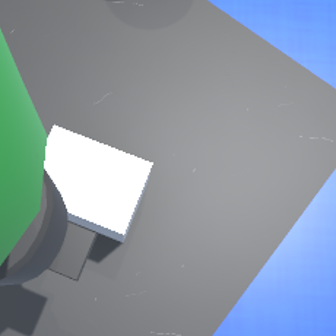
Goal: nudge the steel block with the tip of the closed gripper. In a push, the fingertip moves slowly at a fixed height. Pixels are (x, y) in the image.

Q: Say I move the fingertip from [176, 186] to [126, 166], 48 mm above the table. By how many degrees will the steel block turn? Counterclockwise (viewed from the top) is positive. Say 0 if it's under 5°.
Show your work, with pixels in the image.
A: In the image, it goes mostly left.
The center of mass is at [90, 187]. Projected to the push's height, it's at [88, 179].
The push's line passes above the center of mass.
Pushing left, above the center of mass, turns it counterclockwise.
Answer: 8
